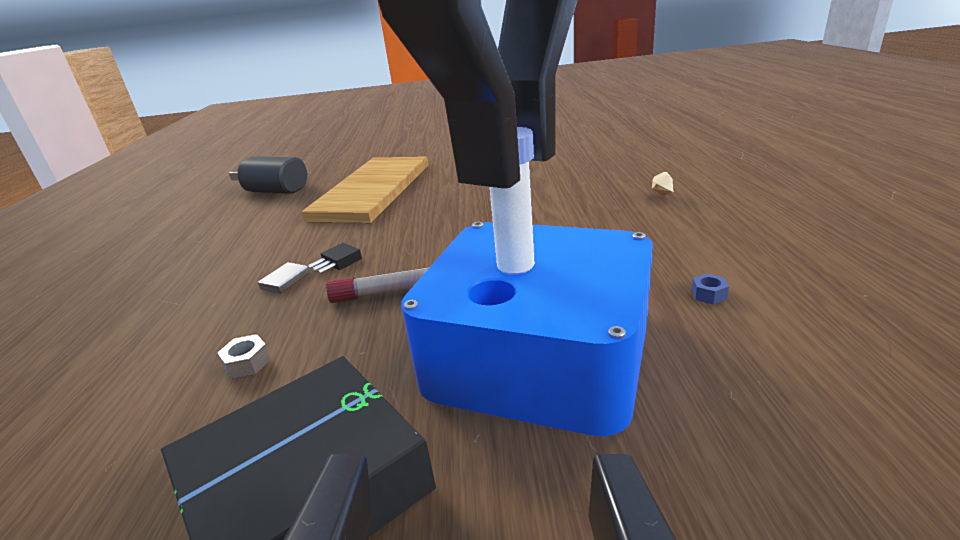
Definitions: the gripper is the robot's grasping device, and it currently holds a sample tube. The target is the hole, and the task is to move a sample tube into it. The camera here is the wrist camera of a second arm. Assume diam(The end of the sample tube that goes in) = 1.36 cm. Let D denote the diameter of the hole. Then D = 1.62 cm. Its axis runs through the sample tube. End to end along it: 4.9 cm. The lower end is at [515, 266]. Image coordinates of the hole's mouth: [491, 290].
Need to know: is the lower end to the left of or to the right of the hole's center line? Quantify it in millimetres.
Right, 9.2 mm
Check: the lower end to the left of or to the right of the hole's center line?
Right
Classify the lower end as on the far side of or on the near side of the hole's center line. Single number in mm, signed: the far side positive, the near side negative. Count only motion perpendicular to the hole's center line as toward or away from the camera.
+15.4
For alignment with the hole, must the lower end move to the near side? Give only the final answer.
Yes
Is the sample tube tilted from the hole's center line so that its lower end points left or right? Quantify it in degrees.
0°
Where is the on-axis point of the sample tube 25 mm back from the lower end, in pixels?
[510, 202]
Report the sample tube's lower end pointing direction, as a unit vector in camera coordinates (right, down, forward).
[0.10, 0.86, 0.50]
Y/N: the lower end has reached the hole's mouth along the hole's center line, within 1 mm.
Yes
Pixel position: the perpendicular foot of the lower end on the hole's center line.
[491, 290]
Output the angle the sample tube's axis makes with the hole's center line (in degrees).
0°
